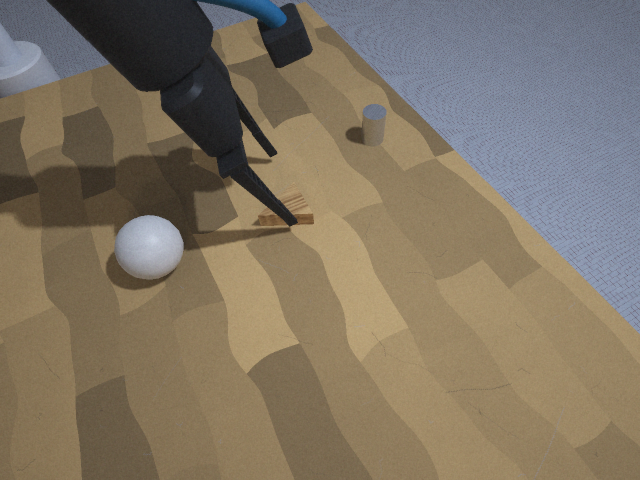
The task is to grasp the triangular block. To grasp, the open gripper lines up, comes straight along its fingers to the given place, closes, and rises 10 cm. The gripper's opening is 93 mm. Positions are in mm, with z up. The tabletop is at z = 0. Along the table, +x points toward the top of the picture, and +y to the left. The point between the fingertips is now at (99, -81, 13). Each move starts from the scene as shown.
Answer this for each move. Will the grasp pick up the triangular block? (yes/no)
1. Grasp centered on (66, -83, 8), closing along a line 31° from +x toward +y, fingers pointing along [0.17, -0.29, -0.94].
yes
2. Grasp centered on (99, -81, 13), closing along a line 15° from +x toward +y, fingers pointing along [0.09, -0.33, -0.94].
yes
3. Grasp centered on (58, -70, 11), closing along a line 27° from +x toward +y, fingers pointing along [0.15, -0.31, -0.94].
yes
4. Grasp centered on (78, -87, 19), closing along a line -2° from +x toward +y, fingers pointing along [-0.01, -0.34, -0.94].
no
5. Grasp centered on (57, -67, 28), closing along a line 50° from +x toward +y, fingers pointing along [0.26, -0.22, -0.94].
no
